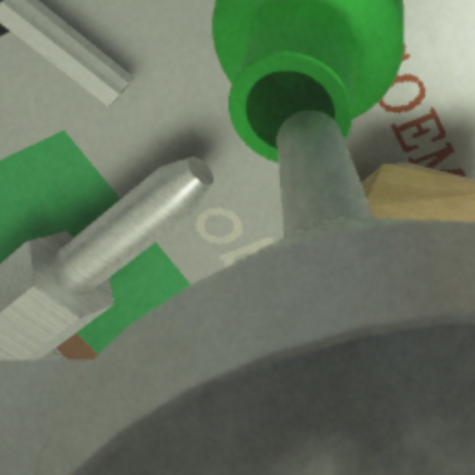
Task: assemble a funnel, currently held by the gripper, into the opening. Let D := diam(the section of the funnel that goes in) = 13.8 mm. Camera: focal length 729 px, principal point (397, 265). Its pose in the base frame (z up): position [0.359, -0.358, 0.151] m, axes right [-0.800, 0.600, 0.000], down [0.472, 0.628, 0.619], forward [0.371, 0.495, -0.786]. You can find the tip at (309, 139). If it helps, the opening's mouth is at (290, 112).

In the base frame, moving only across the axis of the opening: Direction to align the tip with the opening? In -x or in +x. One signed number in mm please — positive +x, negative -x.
0.4
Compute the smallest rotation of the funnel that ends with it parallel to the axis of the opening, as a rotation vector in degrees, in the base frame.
[7, 9, 0]
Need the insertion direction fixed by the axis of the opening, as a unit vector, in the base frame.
[0.00, 0.00, -1.00]
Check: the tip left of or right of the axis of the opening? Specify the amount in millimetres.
Right, 4.2 mm
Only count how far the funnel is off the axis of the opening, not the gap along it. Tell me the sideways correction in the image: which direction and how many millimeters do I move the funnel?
Left, 4.2 mm
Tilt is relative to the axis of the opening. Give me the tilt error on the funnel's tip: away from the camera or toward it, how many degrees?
Away from the camera, 4°
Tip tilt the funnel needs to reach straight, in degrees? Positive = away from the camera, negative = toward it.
-4°
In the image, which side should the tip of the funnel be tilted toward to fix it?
Right
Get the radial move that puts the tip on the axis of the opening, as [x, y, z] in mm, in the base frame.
[0.4, -4.9, 0.0]
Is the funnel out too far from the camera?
Yes
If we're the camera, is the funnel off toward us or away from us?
away from us
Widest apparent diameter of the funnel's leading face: 64 px
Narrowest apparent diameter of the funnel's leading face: 57 px
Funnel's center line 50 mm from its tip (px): (353, 335)
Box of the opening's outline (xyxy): [245, 70, 334, 151]
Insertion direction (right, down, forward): [0.00, -0.62, 0.79]
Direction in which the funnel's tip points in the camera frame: [-0.20, -0.60, 0.77]
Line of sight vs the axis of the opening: 28°
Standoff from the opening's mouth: 2.9 mm
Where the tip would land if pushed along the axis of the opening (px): (311, 131)
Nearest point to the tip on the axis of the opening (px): (288, 120)
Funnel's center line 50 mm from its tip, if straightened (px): (269, 343)
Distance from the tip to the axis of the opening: 4.9 mm
